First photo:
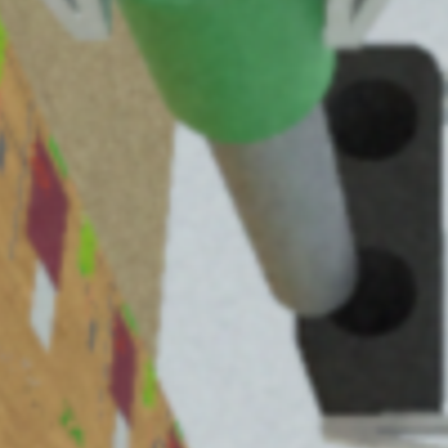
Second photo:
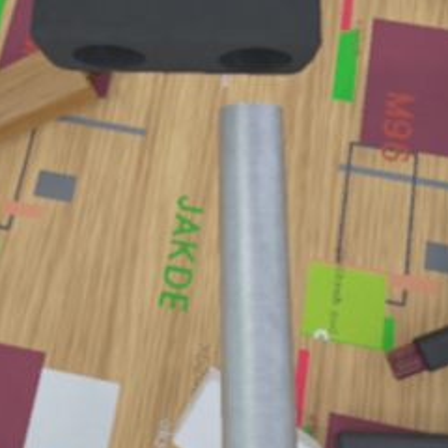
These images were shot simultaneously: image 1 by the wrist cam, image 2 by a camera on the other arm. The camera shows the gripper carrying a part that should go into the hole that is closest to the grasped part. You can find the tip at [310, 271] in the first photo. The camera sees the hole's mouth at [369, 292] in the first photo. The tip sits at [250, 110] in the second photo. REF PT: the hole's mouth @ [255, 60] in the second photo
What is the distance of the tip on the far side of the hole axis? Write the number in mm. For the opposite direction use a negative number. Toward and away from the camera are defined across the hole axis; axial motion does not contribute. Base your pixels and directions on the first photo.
2

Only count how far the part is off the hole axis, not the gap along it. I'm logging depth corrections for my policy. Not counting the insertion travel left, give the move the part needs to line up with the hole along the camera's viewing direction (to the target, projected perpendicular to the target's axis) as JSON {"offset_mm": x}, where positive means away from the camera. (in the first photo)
{"offset_mm": -2}
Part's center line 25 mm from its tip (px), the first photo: [290, 207]
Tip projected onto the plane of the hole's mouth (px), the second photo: [250, 72]
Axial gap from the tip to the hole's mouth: 8 mm

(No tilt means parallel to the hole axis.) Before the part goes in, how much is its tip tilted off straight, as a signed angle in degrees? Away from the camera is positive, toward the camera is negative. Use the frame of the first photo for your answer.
+2°

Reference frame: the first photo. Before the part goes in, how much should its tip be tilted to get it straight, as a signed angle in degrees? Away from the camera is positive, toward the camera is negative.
-2°

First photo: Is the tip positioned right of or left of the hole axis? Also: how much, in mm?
8 mm left
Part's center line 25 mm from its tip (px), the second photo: [253, 241]
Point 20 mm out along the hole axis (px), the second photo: [255, 166]
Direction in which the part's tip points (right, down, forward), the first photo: [0.14, 0.27, 0.95]
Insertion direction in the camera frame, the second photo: [0.03, -0.96, 0.28]
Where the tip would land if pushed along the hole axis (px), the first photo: [315, 289]
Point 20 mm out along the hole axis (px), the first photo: [361, 242]
